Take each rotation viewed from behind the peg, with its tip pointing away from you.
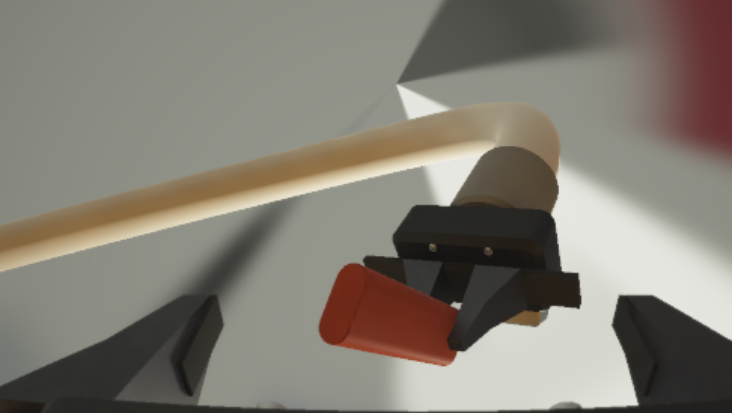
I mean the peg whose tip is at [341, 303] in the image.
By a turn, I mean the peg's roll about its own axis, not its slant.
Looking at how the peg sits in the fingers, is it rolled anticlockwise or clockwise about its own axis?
Anticlockwise
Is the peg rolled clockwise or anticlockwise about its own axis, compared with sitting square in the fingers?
Anticlockwise
